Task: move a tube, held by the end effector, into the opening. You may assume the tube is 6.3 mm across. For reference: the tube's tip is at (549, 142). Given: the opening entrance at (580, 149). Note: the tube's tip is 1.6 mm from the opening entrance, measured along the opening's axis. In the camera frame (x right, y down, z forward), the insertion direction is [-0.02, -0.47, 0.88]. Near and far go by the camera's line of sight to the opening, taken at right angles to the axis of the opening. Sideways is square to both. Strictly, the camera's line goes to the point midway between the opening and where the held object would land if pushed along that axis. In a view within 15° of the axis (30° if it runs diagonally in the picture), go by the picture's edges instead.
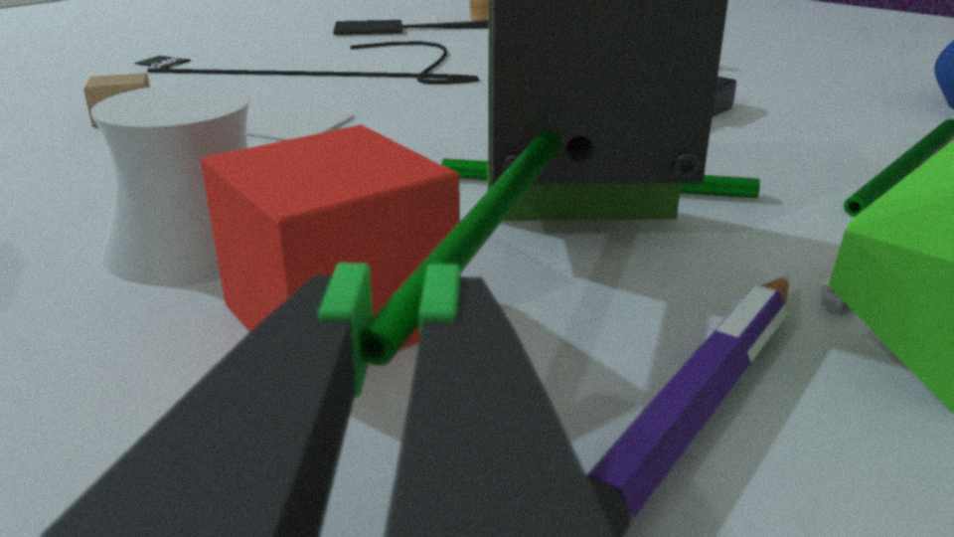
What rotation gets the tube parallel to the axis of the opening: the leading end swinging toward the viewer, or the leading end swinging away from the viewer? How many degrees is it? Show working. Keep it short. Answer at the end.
Leading end at (549, 142)
50 mm back along its center line: (484, 217)
If it were straight, that would be at (574, 227)
The difference has a component of 31.6 px toward the viewer
At about 4.67 px/mm, that's 31.6 / 4.67 = 6.8 mm
Its tail end leans asin(6.8 / 50) = 8° that way, so its leading end points away from the viewer
Final answer: 8° toward
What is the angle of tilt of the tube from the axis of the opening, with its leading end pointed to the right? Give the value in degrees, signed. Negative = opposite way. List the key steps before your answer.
Leading end at (549, 142)
50 mm back along its center line: (484, 217)
If it were straight, that would be at (574, 227)
The difference has a component of 81.5 px to the left
At about 5.13 px/mm, that's 81.5 / 5.13 = 15.9 mm
Its tail end leans asin(15.9 / 50) = 19° that way, so its leading end points to the right
Final answer: 19
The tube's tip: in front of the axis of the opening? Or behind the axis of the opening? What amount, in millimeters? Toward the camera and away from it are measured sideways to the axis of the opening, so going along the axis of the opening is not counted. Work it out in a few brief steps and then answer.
Leading end at (549, 142), opening at (580, 149)
Gap along the axis ≈ 1.6 mm
Pushed straight in, it lands at (548, 140)
Its miss has a component of 19.6 px toward the viewer
Scale that way ≈ 3.75 px/mm
Offset = 19.6 / 3.75 = 5.2 mm
Final answer: 5.2 mm in front
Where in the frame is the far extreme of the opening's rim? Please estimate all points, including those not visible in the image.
(584, 162)
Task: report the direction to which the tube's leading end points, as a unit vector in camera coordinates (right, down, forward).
[0.33, -0.43, 0.84]
